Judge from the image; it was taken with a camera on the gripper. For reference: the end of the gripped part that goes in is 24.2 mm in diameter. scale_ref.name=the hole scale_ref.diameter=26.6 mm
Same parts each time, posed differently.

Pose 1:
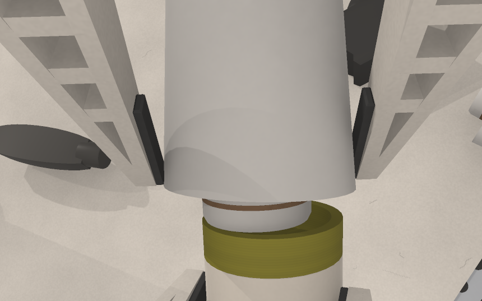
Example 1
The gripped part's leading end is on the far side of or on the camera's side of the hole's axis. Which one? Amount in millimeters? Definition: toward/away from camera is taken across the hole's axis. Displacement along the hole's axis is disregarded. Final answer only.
Camera's side, 0.7 mm
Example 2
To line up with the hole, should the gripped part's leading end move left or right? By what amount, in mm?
Right, 3.4 mm
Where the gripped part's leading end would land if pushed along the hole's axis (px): [257, 216]
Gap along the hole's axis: 0.2 mm

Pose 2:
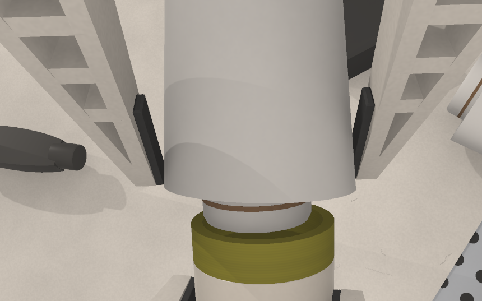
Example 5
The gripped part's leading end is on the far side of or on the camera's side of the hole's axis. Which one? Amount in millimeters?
Far side, 1.5 mm
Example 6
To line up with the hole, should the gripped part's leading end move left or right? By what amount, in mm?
Right, 1.1 mm
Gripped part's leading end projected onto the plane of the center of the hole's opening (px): [257, 216]
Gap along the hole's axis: 0.2 mm

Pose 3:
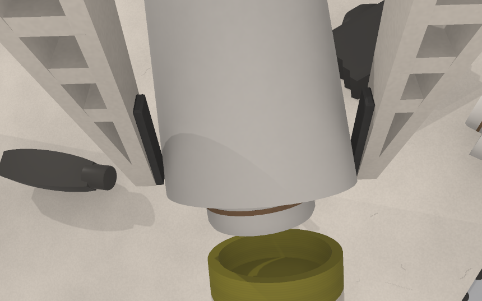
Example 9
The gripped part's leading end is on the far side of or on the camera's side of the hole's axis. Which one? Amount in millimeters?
Camera's side, 2.0 mm
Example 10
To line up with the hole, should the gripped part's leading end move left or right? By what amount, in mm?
Right, 2.3 mm
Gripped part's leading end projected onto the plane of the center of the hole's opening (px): [265, 256]
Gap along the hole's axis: 9.9 mm

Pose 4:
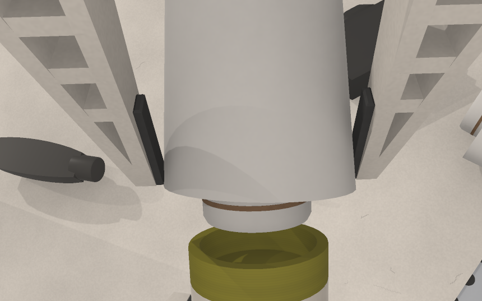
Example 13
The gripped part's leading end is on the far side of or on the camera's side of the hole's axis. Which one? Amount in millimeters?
0.0 mm
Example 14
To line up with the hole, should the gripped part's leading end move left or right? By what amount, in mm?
0.0 mm
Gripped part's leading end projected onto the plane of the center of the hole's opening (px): [258, 240]
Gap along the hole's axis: 5.9 mm

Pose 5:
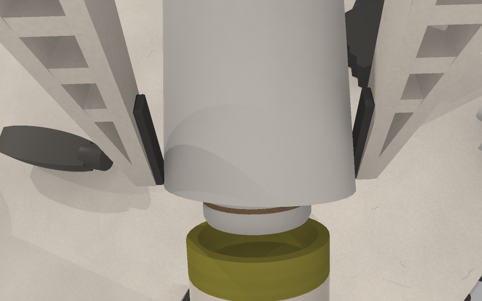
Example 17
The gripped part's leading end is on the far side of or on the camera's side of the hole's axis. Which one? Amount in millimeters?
Far side, 2.8 mm
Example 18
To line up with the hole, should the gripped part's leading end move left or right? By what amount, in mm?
Left, 0.1 mm
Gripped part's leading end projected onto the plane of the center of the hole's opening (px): [257, 229]
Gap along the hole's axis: 3.2 mm

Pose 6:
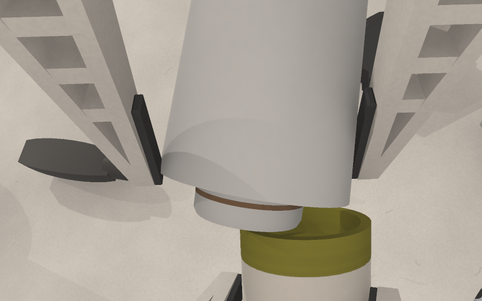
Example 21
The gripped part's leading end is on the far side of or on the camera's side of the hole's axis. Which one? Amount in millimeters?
Camera's side, 8.6 mm
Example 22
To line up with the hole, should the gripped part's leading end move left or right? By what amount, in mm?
Right, 13.4 mm
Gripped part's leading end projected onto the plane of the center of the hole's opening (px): [247, 231]
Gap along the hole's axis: 3.6 mm

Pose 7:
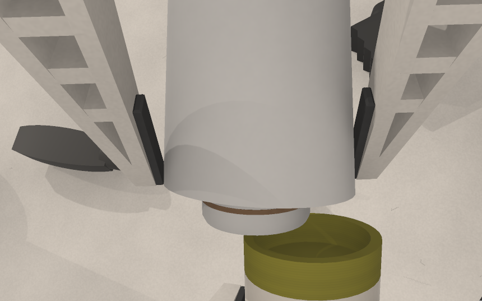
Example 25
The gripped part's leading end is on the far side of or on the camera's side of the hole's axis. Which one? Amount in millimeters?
Camera's side, 1.8 mm
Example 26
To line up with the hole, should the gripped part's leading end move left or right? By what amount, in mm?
Right, 12.7 mm
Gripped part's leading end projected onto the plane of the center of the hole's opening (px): [256, 237]
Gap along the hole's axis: 5.2 mm

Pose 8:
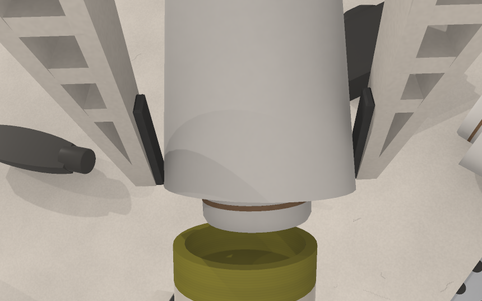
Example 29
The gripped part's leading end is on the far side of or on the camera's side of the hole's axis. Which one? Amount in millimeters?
Far side, 2.9 mm
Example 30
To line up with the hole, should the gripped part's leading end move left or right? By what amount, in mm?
Left, 2.6 mm
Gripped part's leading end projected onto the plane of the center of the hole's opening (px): [257, 236]
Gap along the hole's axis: 4.9 mm
